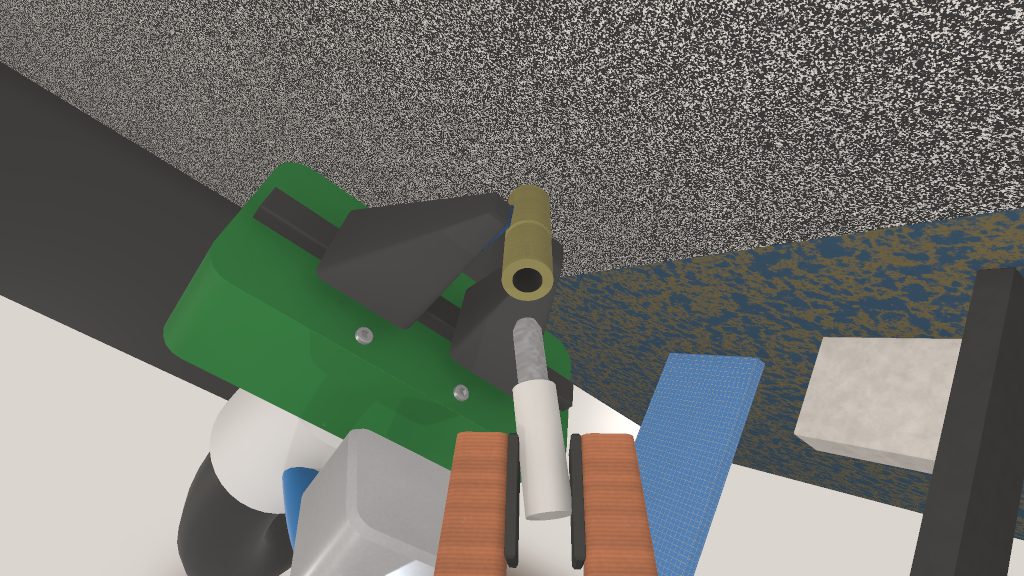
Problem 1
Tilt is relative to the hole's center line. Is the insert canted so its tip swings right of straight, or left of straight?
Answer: Left
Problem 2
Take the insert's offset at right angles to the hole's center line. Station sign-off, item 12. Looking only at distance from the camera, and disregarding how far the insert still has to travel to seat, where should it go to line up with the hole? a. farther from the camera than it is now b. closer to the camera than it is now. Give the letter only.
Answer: b
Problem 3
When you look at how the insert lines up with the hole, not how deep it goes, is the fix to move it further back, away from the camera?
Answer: No
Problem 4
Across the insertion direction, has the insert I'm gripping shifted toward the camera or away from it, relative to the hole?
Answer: It has shifted away from the camera.
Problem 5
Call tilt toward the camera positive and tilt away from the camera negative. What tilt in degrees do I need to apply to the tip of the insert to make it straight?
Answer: -22°
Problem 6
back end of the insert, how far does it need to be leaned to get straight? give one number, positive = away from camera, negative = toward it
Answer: -22°
